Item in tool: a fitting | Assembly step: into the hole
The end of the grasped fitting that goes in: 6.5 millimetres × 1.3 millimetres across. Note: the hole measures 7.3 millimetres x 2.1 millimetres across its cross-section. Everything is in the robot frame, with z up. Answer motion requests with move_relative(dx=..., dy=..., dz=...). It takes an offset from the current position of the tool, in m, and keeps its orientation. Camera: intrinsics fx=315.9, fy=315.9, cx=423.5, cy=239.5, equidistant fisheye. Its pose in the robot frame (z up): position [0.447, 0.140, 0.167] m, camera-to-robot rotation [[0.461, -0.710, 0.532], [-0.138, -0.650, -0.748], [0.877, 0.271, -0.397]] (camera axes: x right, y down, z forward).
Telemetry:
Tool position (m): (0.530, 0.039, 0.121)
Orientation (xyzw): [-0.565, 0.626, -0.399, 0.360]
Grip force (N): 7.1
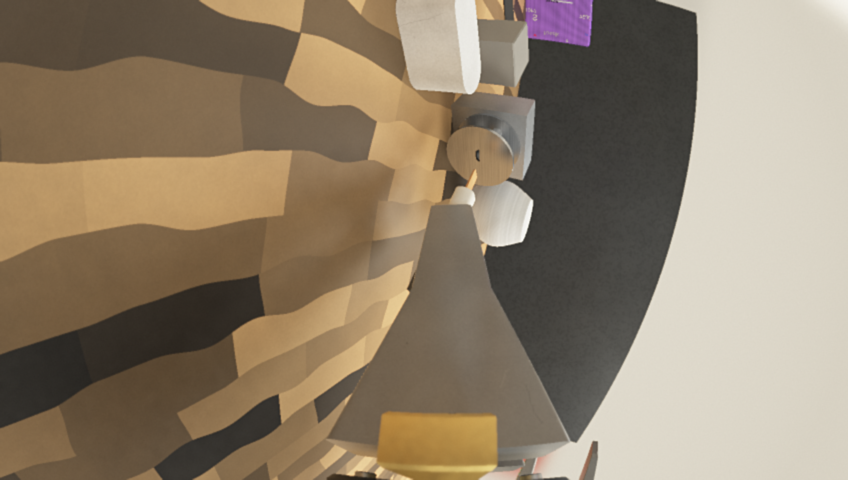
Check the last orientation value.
[-0.565, 0.626, -0.399, 0.360]
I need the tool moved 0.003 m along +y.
move_relative(dx=0.000, dy=0.003, dz=0.000)
